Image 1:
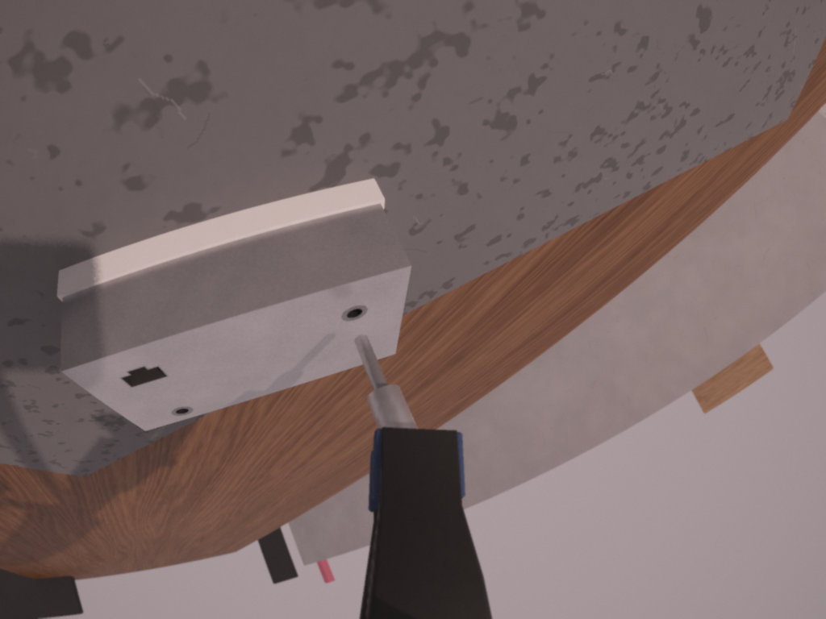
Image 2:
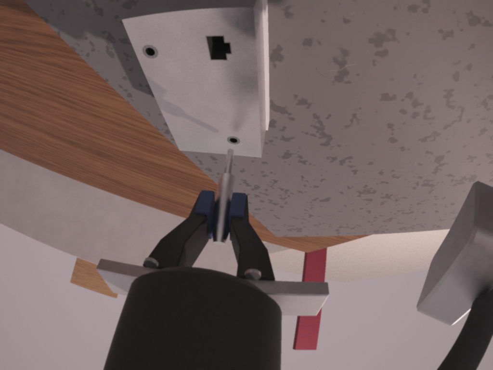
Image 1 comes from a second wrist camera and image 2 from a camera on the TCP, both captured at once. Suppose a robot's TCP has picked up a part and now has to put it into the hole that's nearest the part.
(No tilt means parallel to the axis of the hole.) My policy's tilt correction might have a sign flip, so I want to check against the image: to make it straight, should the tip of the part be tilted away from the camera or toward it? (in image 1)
The tip should be tilted toward the camera.

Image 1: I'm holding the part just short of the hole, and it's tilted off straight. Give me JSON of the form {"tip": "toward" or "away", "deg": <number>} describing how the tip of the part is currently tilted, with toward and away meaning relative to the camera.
{"tip": "away", "deg": 5}

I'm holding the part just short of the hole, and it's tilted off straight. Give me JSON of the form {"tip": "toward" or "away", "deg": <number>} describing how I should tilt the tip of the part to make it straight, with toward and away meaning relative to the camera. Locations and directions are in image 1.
{"tip": "toward", "deg": 5}

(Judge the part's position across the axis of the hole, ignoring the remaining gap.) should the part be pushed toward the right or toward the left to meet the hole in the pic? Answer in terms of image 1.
toward the right

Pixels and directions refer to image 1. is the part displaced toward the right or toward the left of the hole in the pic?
toward the left
